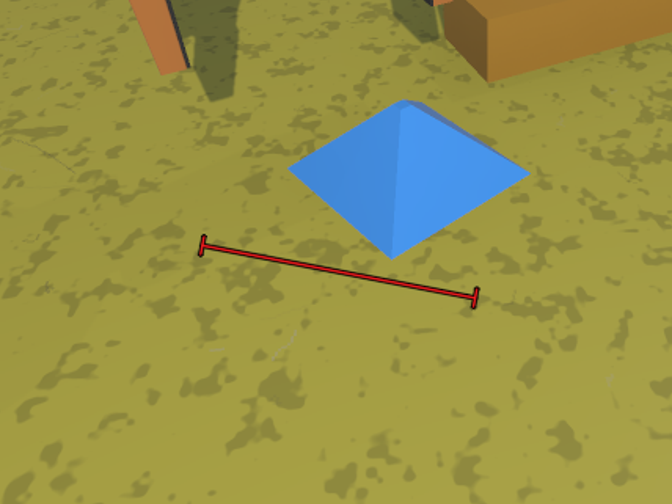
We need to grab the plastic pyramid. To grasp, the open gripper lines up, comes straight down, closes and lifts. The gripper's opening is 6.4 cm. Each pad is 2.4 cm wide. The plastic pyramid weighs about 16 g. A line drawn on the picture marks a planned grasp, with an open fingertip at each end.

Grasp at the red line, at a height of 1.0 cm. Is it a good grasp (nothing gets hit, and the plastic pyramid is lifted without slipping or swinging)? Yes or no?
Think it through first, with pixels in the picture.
Open fingertips: (202, 245) and (475, 298)
Way in: clear.
Between the pads: nothing. They close 1.8 cm to the side of it.
Answer: No
